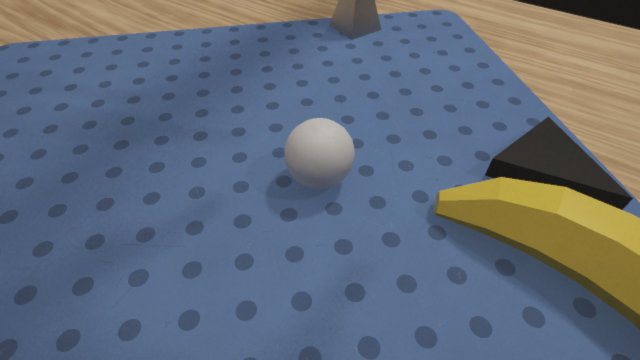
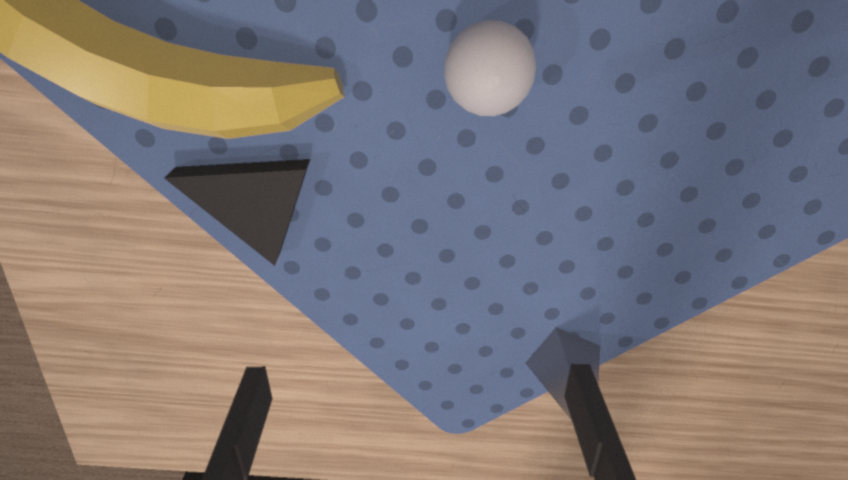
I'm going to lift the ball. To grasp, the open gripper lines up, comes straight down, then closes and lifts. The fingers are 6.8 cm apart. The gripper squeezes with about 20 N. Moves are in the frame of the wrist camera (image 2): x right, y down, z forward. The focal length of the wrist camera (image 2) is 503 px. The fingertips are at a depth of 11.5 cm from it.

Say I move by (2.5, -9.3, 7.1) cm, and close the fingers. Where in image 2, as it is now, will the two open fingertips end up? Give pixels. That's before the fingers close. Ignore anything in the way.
(395, 74) and (579, 74)

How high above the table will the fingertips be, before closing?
2.0 cm

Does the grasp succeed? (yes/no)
yes
